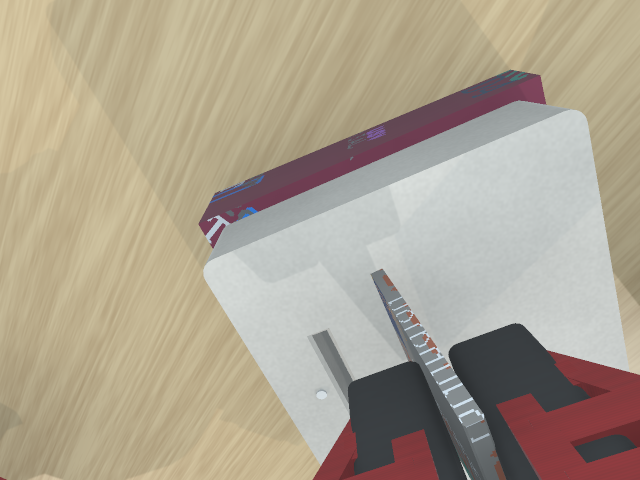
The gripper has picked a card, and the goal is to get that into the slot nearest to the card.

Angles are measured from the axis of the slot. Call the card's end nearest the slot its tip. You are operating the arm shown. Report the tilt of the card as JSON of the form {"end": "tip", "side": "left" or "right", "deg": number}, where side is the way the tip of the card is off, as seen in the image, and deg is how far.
{"end": "tip", "side": "left", "deg": 7}
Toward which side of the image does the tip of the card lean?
Left
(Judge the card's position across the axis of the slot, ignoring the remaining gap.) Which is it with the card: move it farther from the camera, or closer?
Move it farther from the camera, 11.9 mm.
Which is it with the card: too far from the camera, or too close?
Too close to the camera, 11.9 mm.
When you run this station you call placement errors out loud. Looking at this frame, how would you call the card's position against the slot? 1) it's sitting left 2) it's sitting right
2
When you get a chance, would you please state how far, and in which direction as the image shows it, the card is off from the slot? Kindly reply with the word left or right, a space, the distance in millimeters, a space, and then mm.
right 11.7 mm
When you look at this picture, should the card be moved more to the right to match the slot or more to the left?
left
